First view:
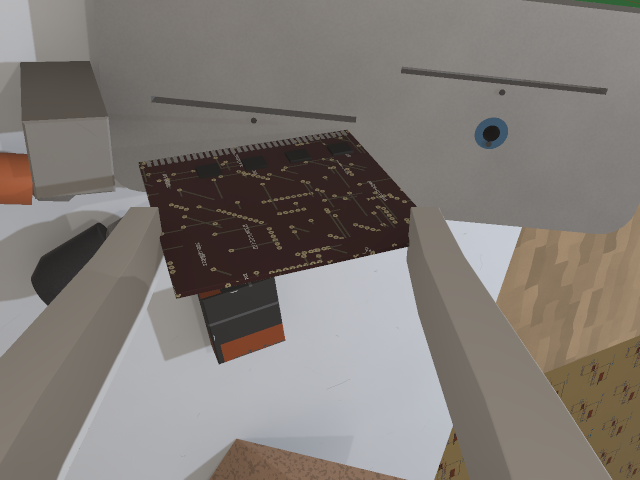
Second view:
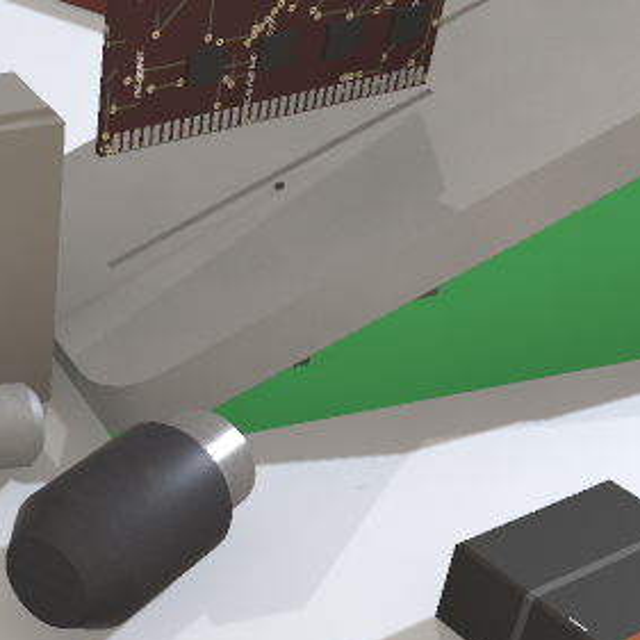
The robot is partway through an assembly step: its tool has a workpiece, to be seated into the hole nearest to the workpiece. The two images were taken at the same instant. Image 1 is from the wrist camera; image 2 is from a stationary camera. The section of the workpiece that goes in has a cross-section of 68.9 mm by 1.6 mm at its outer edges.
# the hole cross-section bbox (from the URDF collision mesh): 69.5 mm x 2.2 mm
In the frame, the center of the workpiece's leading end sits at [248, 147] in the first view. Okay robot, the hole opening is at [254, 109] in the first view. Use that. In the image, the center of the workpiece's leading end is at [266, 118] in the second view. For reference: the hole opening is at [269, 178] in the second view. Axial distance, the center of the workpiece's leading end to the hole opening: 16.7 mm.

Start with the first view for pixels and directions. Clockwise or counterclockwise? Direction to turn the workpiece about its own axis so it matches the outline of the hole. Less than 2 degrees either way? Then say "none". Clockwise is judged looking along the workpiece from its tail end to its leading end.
clockwise
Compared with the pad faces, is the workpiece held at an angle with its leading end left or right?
left
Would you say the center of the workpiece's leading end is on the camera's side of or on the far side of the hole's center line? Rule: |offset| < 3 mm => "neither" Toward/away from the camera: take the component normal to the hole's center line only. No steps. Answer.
far side
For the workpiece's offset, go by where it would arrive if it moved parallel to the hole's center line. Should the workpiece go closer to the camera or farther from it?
Closer
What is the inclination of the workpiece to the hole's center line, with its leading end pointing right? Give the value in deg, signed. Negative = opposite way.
-21.7
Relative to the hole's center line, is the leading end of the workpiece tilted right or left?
left
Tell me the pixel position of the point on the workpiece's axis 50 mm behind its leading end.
[299, 233]
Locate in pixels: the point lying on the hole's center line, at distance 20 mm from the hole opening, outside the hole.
[248, 130]
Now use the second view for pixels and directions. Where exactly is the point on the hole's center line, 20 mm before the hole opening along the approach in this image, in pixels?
[245, 88]
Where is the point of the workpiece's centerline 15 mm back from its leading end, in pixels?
[279, 36]
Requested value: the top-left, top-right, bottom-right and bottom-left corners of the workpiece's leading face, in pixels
[102, 152], [414, 82], [419, 86], [106, 157]
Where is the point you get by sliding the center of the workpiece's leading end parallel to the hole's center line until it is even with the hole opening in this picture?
[286, 193]
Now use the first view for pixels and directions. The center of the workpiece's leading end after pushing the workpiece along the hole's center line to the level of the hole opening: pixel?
[253, 128]
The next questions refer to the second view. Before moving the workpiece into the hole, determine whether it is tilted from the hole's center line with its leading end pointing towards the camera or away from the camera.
towards
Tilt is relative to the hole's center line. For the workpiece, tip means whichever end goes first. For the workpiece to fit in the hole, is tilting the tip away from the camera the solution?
Yes
